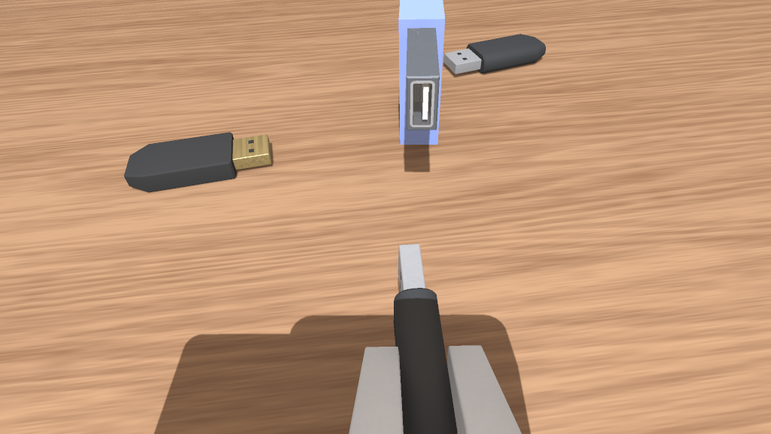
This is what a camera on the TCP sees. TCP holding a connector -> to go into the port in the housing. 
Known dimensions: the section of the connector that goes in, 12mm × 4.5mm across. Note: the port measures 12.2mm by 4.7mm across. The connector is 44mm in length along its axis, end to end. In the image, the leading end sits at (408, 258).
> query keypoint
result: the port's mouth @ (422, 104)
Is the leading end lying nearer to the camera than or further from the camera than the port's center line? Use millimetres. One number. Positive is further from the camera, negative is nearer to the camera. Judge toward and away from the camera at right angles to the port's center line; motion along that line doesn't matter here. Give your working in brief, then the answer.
Leading end at (408, 258), port at (422, 104)
Gap along the axis ≈ 37.9 mm
Pushed straight in, it lands at (409, 156)
Its miss has a component of 50.7 px further from the camera
Scale that way ≈ 3.11 px/mm
Offset = 50.7 / 3.11 = 16.3 mm
Final answer: 16.3

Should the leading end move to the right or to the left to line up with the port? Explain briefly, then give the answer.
Leading end at (408, 258), port at (422, 104)
Gap along the axis ≈ 37.9 mm
Pushed straight in, it lands at (409, 156)
Its miss has a component of 12.5 px to the left
Scale that way ≈ 3.7 px/mm
Offset = 12.5 / 3.7 = 3.4 mm
Final answer: right

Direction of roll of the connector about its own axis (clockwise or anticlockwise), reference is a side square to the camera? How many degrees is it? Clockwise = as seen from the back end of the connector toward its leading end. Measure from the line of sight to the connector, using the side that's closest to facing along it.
clockwise, 5°

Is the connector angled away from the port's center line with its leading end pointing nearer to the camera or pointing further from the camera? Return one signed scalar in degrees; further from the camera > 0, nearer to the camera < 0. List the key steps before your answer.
Leading end at (408, 258)
30 mm back along its center line: (424, 397)
If it were straight, that would be at (406, 388)
The difference has a component of 10.9 px further from the camera
At about 2.5 px/mm, that's 10.9 / 2.5 = 4.4 mm
Its back end leans asin(4.4 / 30) = 8° that way, so its leading end points nearer to the camera
Final answer: -8

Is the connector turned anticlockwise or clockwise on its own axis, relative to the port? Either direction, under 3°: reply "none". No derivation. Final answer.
none

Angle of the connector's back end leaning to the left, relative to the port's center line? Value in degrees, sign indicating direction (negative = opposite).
-6

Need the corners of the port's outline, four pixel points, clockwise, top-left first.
(413, 83), (432, 83), (430, 125), (412, 125)

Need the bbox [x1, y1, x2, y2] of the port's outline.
[412, 83, 432, 125]

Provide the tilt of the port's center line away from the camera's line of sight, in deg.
31°

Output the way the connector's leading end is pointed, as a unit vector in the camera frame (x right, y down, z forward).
[-0.07, -0.78, 0.62]
